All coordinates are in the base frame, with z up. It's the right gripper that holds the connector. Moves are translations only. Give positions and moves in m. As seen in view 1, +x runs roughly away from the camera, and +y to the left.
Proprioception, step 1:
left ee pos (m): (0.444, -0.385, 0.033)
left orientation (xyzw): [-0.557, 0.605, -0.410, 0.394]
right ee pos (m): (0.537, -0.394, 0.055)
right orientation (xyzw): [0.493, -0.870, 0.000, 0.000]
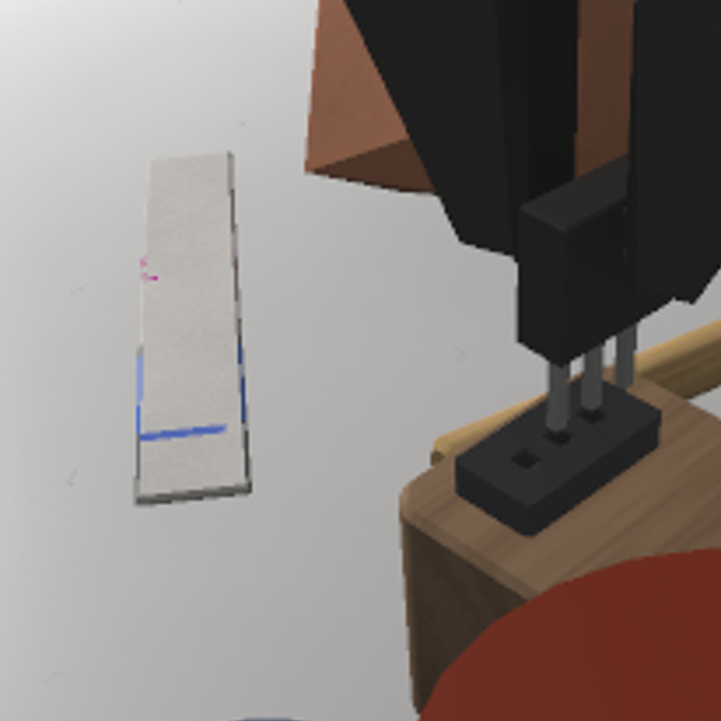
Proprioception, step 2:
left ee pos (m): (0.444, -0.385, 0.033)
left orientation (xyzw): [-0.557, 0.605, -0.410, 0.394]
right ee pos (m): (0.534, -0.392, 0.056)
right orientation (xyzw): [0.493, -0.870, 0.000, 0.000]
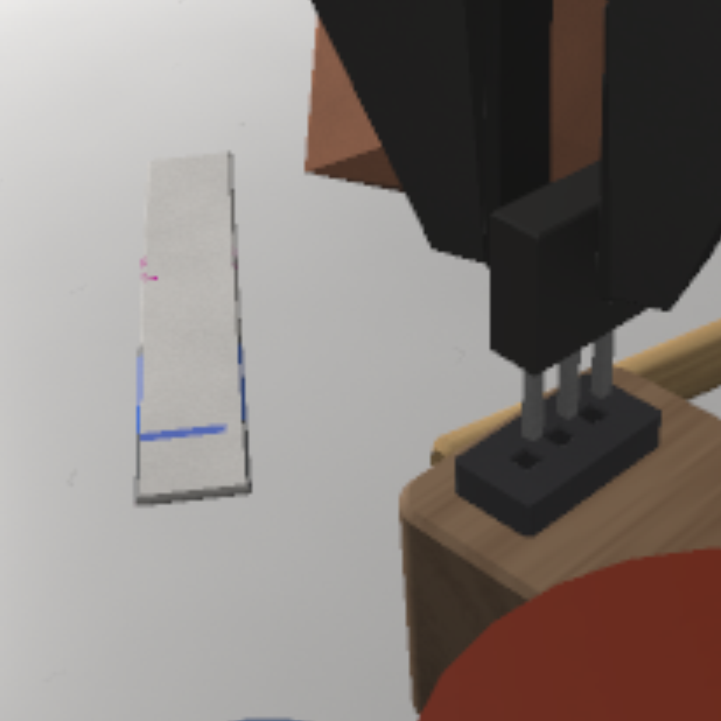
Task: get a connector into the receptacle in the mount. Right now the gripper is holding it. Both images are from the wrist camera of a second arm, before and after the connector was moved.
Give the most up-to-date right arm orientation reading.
[0.493, -0.870, 0.000, 0.000]
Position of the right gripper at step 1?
(0.537, -0.394, 0.055)
